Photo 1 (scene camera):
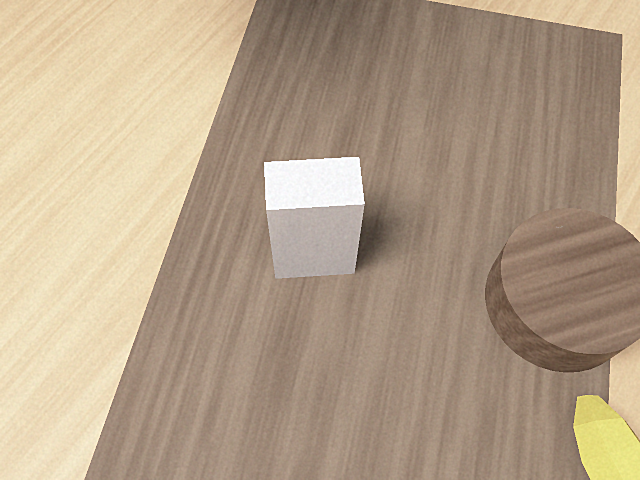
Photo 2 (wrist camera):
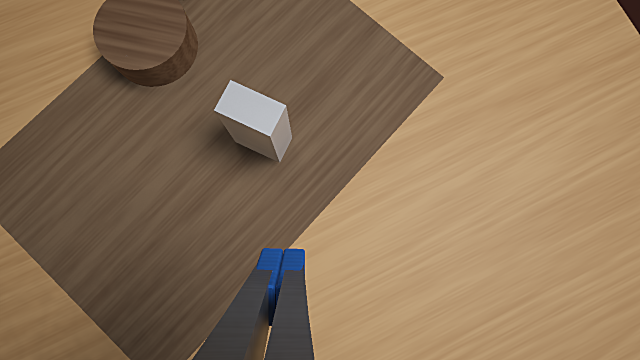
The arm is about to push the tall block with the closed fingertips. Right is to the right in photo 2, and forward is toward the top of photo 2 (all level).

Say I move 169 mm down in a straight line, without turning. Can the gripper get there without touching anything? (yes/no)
no
